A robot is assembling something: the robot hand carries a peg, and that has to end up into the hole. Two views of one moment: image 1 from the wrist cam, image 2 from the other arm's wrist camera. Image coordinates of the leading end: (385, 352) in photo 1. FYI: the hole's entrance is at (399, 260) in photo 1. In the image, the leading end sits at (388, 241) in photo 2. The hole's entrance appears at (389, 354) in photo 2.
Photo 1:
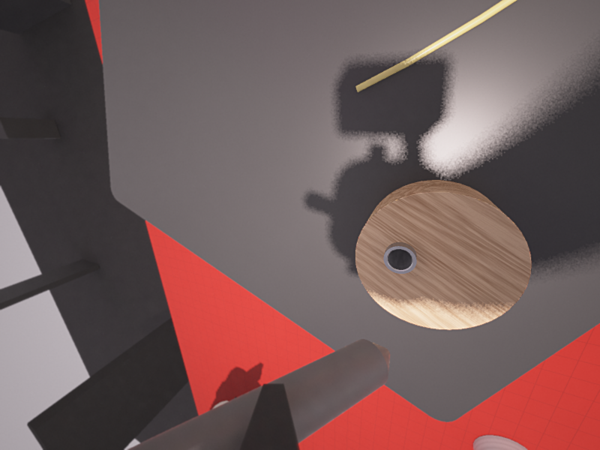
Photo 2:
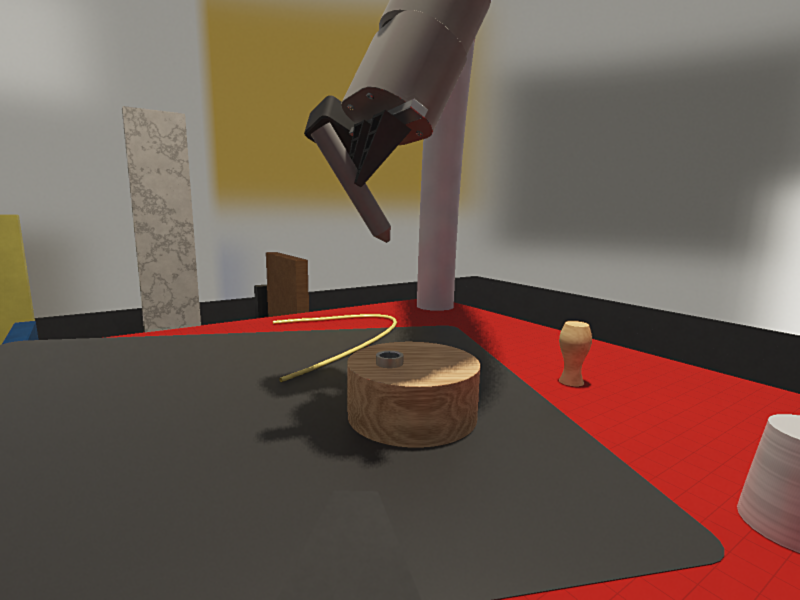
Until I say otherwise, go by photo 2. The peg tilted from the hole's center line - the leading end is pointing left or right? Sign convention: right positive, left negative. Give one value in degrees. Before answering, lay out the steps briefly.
Leading end at (388, 241)
50 mm back along its center line: (351, 180)
If it were straight, that would be at (389, 170)
The difference has a component of 36.8 px left
At about 1.42 px/mm, that's 36.8 / 1.42 = 25.9 mm
Its rear end leans asin(25.9 / 50) = 31° that way, so its leading end points right
Answer: 31

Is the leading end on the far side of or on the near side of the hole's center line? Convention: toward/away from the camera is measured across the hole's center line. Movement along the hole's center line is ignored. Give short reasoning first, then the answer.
Photo 2: leading end at (388, 241), hole at (389, 354)
Photo 1: leading end at (385, 352), hole at (399, 260)
Let g be the gap along the axis, d the offset away from photo 2's camera, and s the offset to the right in photo 2
s ≈ -2.0 mm
In photo 2 it looks 82.5 mm out along the axis: 0.95 g + 0.32 d = 82.5
In photo 1 it looks 34.7 mm out along the axis: 0.45 g - 0.76 d + 0.46 s = 34.7
Solving: g = 85.6 mm, d = 3.8 mm
Answer: Far side

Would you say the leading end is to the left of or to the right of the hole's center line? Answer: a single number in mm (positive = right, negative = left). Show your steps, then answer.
Leading end at (388, 241), hole at (389, 354)
Gap along the axis ≈ 85.7 mm
Pushed straight in, it lands at (387, 353)
Its miss has a component of 2.6 px left
Scale that way ≈ 1.3 px/mm
Offset = 2.6 / 1.3 = 2.0 mm
Answer: -2.0

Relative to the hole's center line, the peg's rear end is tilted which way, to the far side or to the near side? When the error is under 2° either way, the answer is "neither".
Near side

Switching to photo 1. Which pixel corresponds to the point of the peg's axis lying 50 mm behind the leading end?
(262, 422)

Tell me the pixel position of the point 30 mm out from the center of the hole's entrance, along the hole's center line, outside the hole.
(395, 283)

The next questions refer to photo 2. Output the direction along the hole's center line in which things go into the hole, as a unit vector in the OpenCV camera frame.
[-0.02, 0.98, 0.20]

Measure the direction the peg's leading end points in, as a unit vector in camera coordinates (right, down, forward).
[0.50, 0.80, 0.32]

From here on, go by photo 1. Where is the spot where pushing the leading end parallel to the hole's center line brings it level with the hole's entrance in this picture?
(401, 254)

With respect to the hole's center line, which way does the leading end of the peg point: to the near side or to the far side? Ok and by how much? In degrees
Far side, 10°

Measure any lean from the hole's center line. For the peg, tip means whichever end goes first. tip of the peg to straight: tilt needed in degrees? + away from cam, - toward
-10°

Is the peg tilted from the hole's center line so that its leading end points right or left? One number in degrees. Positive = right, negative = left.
31

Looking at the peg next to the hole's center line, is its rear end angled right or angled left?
Left
